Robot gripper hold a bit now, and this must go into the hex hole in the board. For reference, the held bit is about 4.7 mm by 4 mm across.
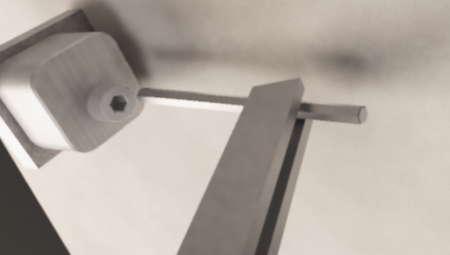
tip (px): (142, 94)
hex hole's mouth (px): (119, 103)
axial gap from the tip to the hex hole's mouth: 0.3 cm
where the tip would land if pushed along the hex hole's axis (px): (137, 94)
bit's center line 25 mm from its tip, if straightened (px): (202, 97)

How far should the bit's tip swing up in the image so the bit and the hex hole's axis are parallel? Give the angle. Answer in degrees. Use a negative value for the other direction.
-2

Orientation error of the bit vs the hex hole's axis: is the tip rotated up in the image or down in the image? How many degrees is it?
2° up

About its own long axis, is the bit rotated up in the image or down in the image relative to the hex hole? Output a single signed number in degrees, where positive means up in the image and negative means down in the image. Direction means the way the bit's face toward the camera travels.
-3

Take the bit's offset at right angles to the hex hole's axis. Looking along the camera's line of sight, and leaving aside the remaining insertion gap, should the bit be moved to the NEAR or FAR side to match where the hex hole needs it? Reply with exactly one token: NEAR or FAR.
NEAR

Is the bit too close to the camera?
No.

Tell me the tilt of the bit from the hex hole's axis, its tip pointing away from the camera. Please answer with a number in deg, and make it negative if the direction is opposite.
-1
